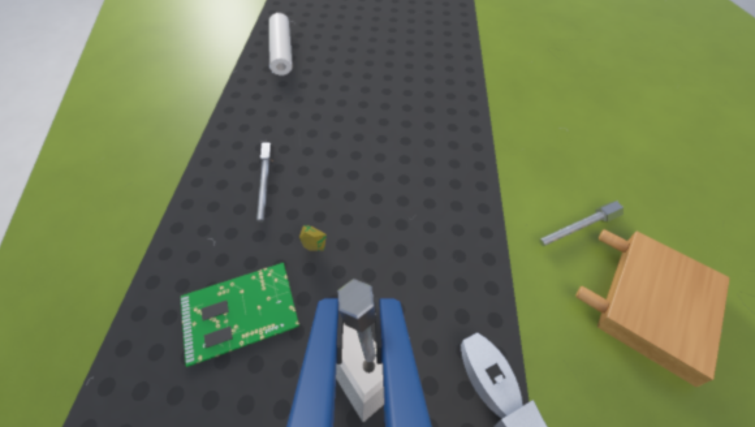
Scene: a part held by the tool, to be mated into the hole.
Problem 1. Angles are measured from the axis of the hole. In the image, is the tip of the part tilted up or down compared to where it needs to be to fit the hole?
up

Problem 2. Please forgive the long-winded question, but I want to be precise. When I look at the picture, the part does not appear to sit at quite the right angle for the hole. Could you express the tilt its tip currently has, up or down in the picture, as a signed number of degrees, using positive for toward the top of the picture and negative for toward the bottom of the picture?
+2.8°

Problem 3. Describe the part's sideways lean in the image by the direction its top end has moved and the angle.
Left, 4.7°

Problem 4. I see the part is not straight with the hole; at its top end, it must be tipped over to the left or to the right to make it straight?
It must be tipped to the right.

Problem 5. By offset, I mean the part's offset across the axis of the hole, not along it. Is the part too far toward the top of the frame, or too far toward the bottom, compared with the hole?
Too far toward the bottom

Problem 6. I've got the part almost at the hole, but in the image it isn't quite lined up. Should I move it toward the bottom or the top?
top

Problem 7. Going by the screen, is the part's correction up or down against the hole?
The correction is up on the screen.
